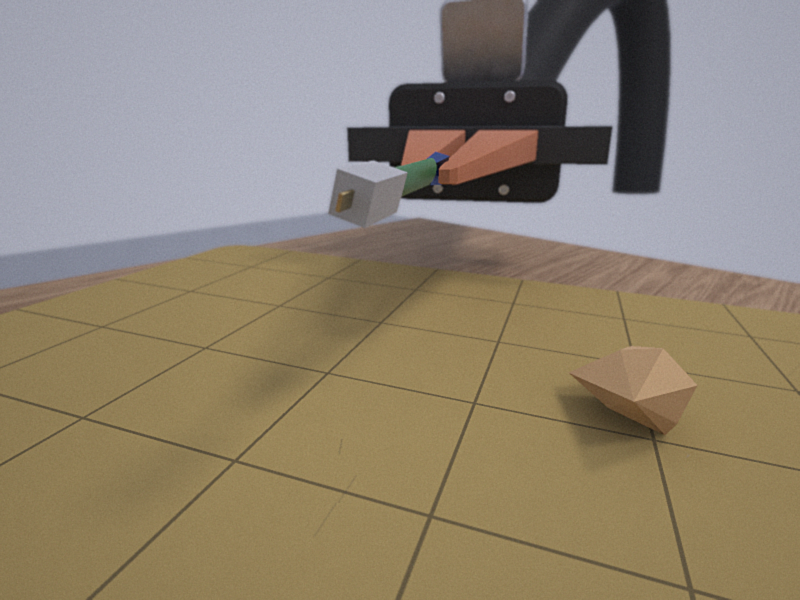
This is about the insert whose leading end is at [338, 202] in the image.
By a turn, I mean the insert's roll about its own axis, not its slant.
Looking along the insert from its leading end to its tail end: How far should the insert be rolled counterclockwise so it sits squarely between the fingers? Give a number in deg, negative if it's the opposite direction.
16
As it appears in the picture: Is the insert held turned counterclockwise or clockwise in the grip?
clockwise
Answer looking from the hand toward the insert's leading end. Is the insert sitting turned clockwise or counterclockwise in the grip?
counterclockwise
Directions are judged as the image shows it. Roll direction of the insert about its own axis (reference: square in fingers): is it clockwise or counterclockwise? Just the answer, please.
clockwise
